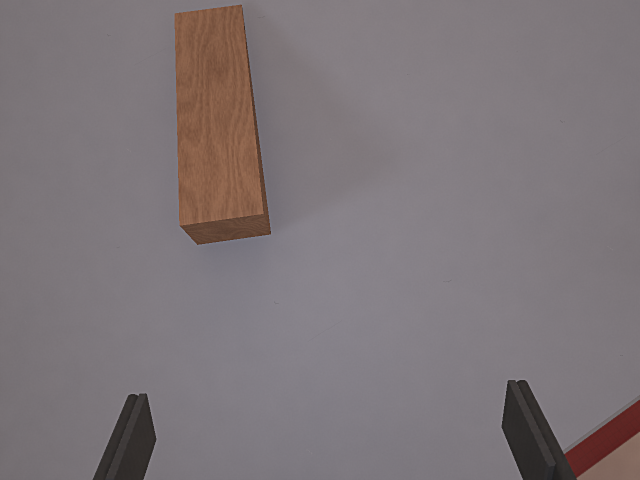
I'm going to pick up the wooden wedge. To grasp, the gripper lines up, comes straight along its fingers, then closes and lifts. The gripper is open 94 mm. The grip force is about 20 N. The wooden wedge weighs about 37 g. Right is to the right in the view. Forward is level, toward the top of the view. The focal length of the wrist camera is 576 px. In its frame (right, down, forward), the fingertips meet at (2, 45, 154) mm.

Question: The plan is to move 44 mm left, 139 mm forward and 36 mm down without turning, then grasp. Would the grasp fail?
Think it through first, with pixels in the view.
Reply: Open fingertips: (92, 35) and (334, 26)
Their height above the table: 45 mm
Way in: clear.
Between the pads: nothing. They close 29 mm to the side of it.
Answer: Yes
